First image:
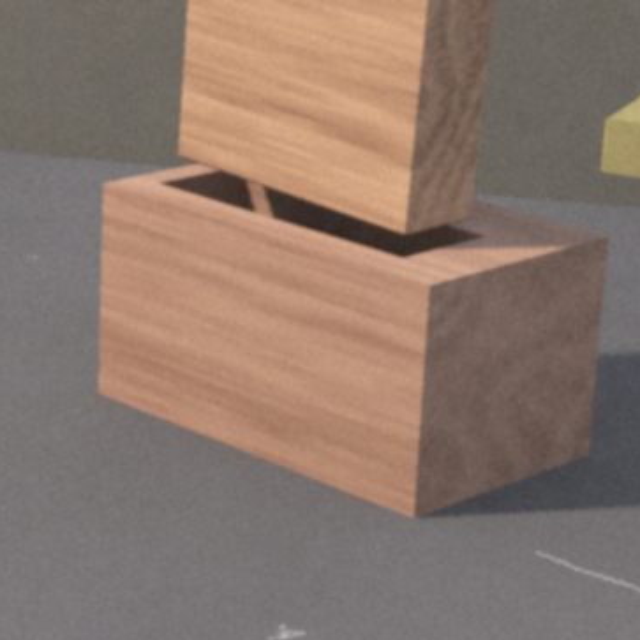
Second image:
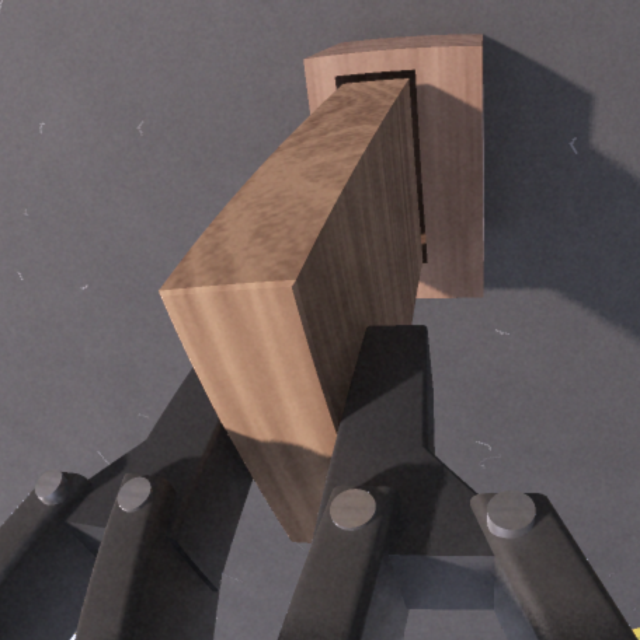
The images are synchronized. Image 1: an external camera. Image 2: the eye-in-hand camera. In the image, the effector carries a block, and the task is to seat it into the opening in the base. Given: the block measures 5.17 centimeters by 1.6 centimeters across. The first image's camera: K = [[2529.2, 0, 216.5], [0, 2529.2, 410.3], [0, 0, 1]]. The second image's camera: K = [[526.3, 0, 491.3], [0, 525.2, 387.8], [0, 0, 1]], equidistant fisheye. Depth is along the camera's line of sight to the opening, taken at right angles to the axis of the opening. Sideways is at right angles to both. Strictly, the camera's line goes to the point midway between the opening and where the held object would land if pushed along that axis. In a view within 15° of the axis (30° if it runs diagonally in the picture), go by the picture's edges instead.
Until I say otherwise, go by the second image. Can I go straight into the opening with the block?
Yes. It's lined up and straight, so guide it straight in.
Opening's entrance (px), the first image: (317, 209)
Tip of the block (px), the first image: (320, 187)
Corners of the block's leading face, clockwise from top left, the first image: (181, 157), (244, 144), (466, 219), (404, 235)
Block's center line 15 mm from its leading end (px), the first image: (327, 99)
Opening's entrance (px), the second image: (383, 174)
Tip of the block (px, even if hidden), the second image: (385, 176)
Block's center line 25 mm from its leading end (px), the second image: (367, 219)
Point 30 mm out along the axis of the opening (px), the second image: (360, 222)
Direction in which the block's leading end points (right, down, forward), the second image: [-0.01, -0.71, 0.70]
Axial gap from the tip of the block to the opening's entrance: 0.3 cm
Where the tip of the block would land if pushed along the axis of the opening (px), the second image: (387, 171)
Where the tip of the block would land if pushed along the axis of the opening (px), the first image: (319, 207)

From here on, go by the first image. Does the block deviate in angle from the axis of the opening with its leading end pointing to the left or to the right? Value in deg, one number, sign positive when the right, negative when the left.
-2

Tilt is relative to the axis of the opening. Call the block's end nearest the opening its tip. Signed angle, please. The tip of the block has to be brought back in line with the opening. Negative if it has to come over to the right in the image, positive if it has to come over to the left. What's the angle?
-2°

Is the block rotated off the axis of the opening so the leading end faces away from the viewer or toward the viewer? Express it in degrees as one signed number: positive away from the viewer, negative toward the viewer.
1

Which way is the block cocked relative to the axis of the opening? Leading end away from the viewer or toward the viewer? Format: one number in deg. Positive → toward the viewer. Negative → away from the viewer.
-1
